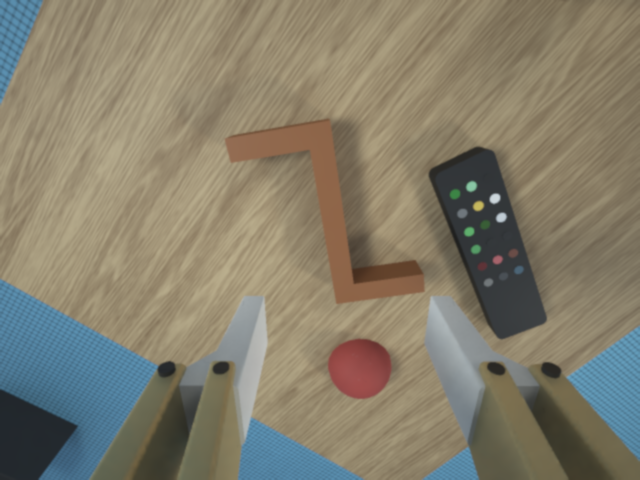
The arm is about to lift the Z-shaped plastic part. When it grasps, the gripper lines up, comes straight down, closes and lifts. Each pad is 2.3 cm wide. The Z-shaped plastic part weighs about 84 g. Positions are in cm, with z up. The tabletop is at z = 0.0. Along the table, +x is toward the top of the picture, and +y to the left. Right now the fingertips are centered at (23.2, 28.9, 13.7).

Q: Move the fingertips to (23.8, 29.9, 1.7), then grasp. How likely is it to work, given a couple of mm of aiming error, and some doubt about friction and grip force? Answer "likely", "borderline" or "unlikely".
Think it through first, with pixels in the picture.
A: Open fingertips: (276, 213) and (366, 213)
Their height above the table: 1.7 cm
Way in: clear.
The fingers overlap it by 0.8 cm from their tips.
Width at the pads: 1.8 cm
Once gripped, the pads press on it head-on.
Weight: about 84 g
Center of mass: (333, 216), 0.4 cm horizontally from the middle of where it's gripped
The pads can hold that.
Answer: likely

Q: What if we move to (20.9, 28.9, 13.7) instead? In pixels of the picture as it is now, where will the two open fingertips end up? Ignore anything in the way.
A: (269, 365) and (420, 365)

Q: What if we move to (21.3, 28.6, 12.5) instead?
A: (278, 338) and (420, 338)

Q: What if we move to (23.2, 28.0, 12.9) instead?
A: (288, 309) and (441, 309)

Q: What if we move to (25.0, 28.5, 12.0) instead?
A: (279, 262) and (430, 262)

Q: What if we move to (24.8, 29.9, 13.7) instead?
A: (237, 285) and (406, 285)

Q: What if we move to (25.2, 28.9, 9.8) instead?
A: (275, 238) and (409, 238)

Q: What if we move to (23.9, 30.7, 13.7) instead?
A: (219, 305) and (383, 305)
